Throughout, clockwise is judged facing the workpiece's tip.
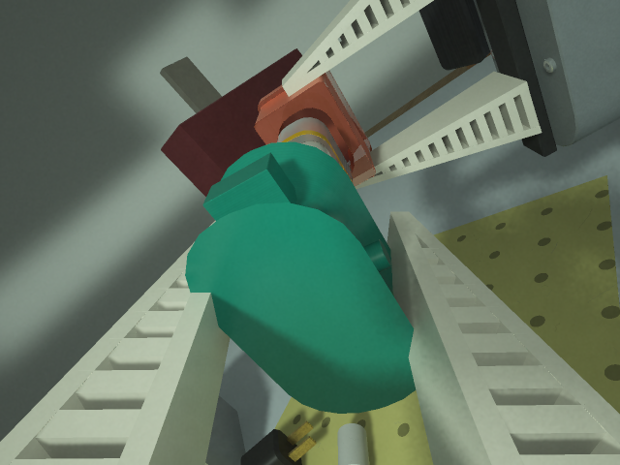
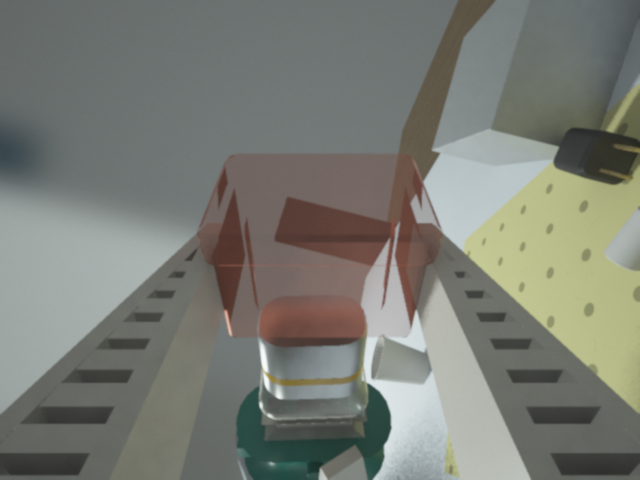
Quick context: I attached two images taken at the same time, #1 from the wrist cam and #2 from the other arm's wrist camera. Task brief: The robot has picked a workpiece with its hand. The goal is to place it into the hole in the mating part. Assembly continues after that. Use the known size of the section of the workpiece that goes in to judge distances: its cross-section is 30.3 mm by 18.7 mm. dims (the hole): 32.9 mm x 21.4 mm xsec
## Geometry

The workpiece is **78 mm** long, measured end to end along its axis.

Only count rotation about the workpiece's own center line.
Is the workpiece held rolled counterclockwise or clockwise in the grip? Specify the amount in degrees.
Clockwise, 29°
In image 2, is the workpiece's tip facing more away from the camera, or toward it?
Toward
